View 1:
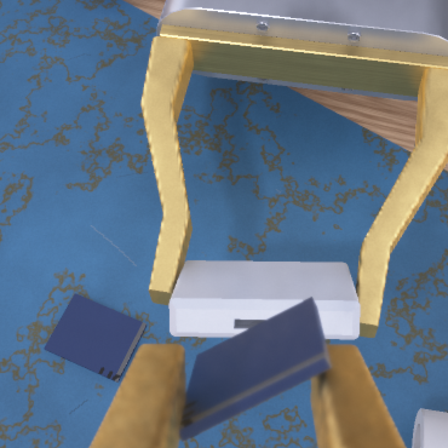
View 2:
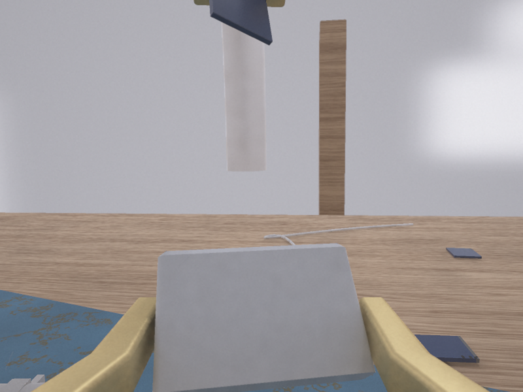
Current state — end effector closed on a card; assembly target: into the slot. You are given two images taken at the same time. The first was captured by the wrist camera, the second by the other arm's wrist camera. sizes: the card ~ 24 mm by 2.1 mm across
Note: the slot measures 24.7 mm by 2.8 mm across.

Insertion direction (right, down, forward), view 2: [0.10, 0.83, -0.54]
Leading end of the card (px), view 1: [256, 330]
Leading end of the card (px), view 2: [242, 30]
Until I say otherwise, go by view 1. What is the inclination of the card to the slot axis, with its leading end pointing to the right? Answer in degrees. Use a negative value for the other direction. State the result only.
0
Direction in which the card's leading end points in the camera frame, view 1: [0.04, -0.09, 1.00]
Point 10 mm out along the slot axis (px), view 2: [238, 225]
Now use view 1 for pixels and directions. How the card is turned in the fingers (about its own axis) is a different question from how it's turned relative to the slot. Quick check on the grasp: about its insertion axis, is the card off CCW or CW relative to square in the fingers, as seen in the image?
CCW
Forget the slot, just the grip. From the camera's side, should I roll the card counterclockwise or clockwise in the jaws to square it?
clockwise
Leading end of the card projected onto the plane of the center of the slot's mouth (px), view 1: [262, 228]
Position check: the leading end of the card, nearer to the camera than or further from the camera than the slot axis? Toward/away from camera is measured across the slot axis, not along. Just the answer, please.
Nearer
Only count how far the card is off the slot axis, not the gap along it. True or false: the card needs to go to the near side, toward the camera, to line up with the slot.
False
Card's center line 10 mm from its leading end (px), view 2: [240, 10]
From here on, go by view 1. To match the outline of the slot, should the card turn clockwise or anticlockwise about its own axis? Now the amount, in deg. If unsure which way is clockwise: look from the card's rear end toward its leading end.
28° clockwise
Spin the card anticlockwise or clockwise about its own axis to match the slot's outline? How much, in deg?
28° clockwise
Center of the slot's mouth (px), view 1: [276, 324]
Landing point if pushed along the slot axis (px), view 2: [265, 203]
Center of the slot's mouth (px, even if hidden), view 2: [240, 253]
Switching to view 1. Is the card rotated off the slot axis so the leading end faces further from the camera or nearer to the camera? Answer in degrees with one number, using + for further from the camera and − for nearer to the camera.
+6
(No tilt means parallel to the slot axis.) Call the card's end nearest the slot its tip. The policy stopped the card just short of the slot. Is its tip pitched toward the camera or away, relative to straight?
Its tip is pitched away from the camera.
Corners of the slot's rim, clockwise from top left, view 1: [233, 319], [320, 320], [320, 329], [233, 328]
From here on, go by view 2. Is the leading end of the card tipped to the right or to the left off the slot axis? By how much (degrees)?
0°
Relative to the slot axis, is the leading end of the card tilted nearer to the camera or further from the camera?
Further
